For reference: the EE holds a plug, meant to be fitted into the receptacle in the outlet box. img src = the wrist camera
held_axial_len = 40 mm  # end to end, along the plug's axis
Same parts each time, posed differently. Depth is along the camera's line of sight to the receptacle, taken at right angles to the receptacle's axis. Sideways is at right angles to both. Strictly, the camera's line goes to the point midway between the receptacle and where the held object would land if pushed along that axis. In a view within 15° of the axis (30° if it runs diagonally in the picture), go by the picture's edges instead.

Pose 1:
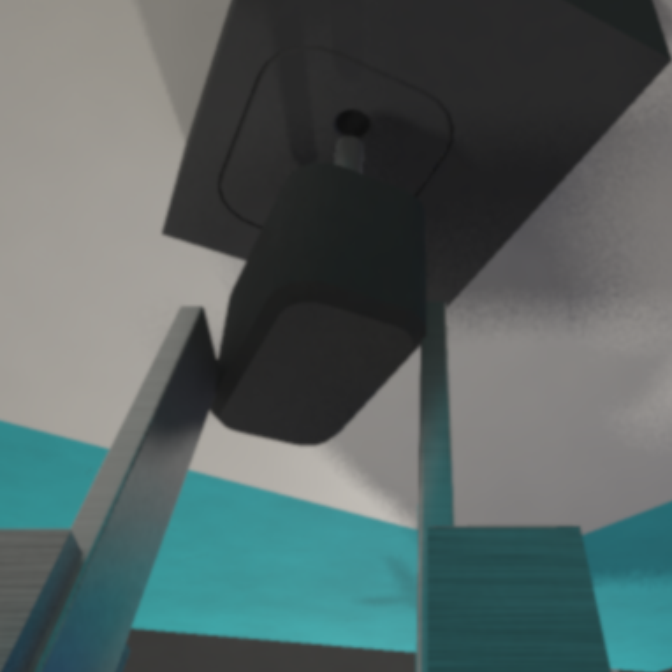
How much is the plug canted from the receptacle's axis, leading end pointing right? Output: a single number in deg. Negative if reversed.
0
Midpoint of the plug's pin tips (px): (328, 184)
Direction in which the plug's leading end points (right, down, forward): [0.01, -0.83, 0.55]

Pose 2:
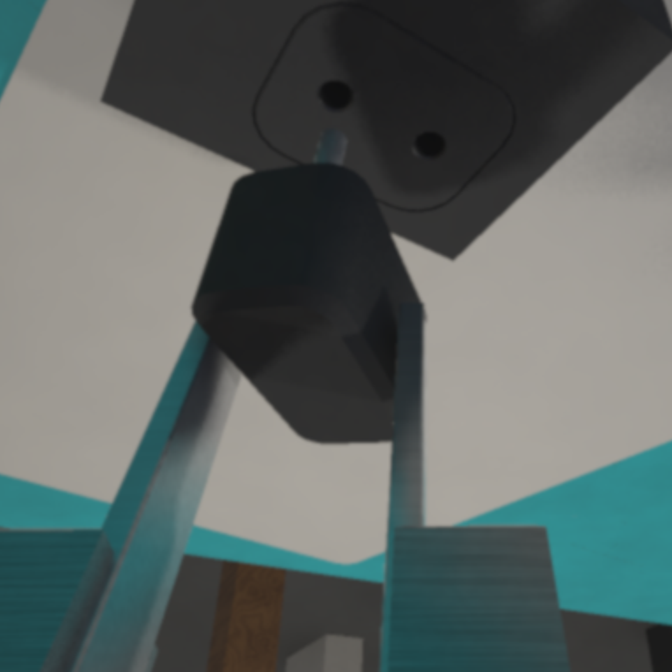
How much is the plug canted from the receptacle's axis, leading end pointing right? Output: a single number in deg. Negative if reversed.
+6
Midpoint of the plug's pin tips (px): (354, 181)
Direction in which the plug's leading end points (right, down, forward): [0.11, -0.84, 0.53]

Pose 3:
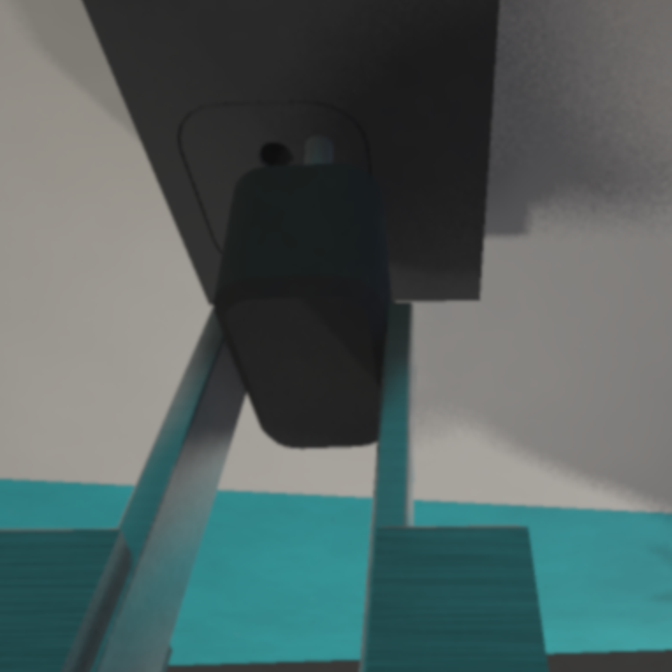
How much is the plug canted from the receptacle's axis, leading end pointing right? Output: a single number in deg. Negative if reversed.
-1
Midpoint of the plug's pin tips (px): (327, 190)
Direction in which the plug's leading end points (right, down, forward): [-0.02, -0.81, 0.59]

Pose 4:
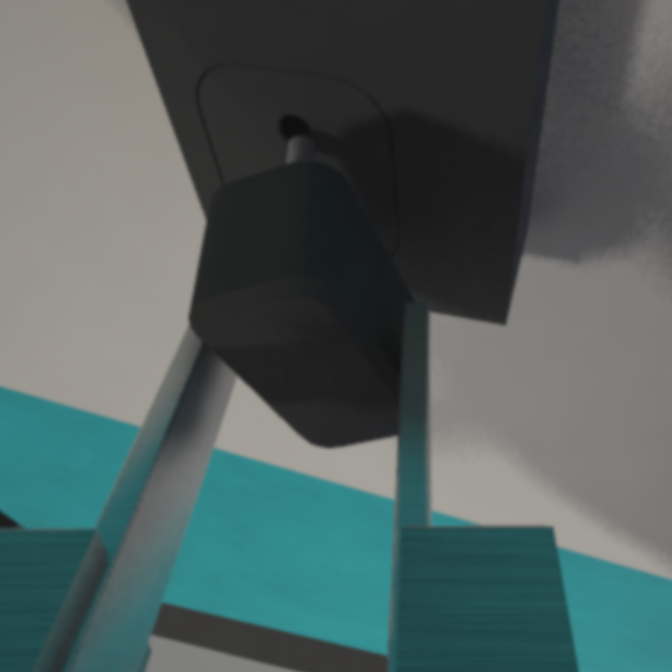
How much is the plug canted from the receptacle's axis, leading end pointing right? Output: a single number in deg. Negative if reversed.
-14
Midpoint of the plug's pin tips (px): (327, 187)
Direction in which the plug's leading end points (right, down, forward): [-0.03, -0.82, 0.57]

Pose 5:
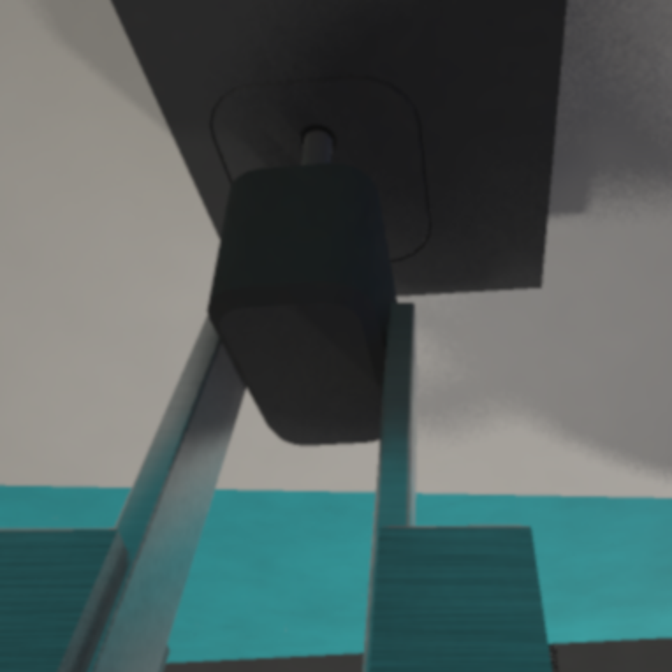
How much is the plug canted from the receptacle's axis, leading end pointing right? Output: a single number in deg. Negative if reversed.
0
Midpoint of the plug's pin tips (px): (329, 184)
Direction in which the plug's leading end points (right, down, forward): [-0.01, -0.83, 0.55]

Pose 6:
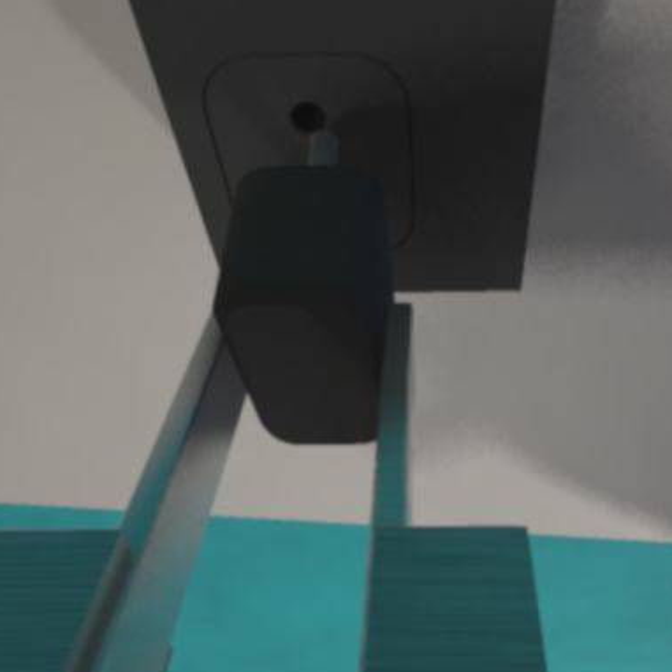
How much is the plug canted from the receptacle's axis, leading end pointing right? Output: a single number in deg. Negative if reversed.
-1
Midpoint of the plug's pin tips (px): (332, 184)
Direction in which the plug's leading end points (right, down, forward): [0.01, -0.83, 0.55]

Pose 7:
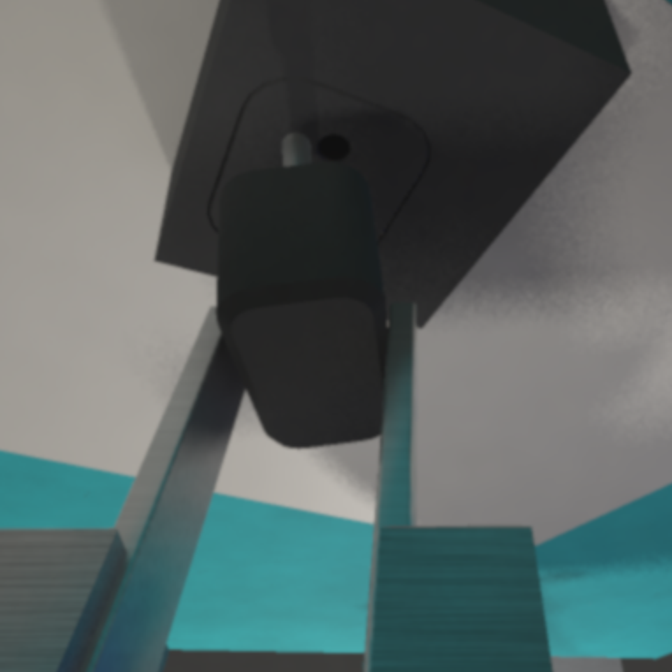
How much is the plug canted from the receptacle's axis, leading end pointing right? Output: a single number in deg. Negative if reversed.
-4
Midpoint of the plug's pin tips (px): (305, 187)
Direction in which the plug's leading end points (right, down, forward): [-0.13, -0.82, 0.56]

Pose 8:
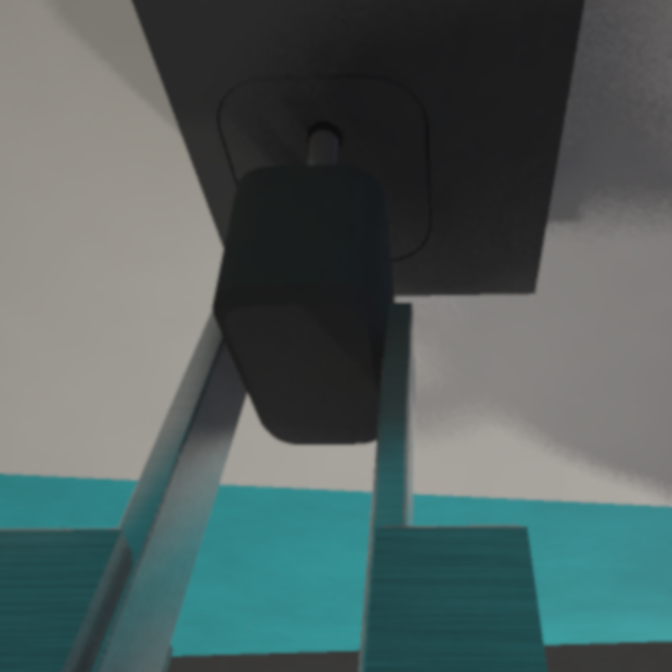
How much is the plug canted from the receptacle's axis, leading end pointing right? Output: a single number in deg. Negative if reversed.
0
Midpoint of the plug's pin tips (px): (332, 184)
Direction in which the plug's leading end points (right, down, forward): [0.01, -0.83, 0.55]
